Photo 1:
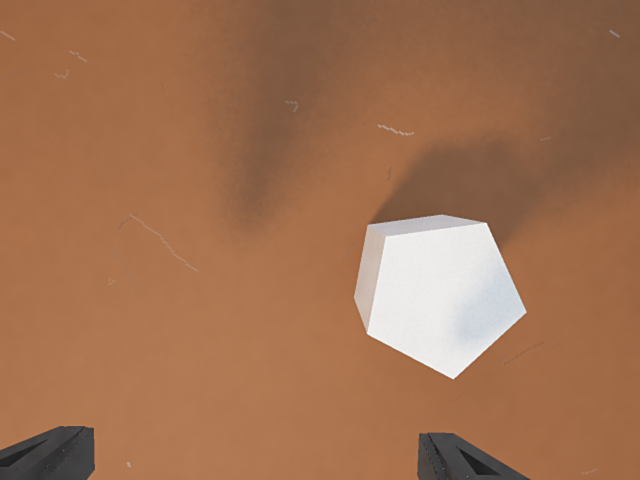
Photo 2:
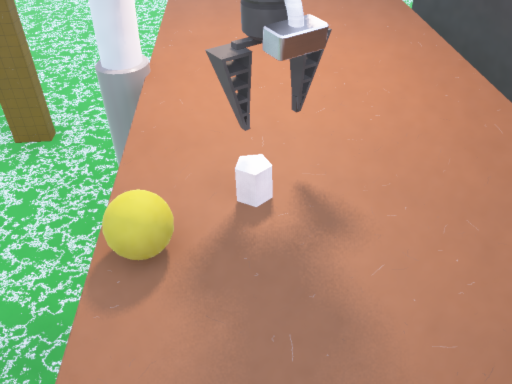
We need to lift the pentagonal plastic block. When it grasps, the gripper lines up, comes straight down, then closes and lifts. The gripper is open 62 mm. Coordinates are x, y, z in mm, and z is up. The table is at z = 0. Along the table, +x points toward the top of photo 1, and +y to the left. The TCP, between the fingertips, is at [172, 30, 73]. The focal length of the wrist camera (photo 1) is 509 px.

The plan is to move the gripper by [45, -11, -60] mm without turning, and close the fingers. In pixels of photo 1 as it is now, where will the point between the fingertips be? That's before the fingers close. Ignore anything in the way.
[314, 207]

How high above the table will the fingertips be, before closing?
13 mm

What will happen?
A finger hits the pentagonal plastic block on the way in.
